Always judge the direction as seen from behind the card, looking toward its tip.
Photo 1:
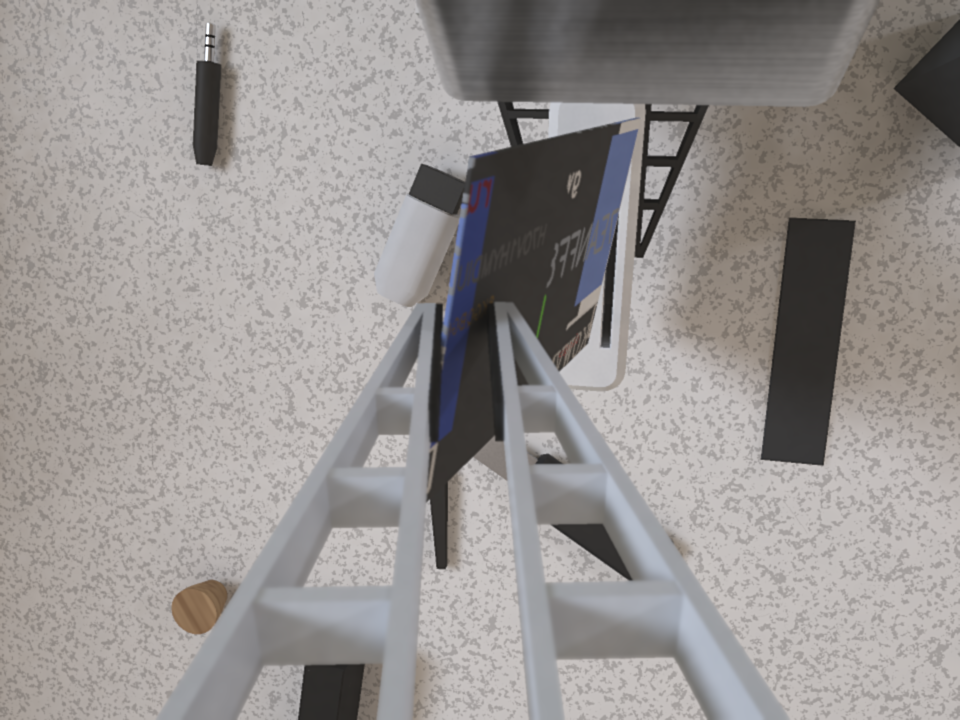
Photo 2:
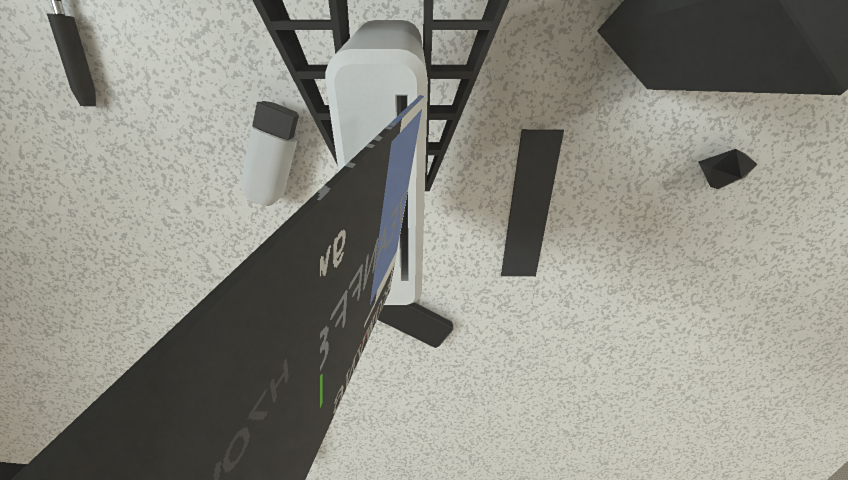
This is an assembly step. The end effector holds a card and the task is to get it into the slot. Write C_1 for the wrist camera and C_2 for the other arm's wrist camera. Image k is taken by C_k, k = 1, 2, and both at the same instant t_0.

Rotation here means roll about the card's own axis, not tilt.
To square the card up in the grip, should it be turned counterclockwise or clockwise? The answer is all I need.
counterclockwise

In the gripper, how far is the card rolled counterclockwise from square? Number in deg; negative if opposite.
-11
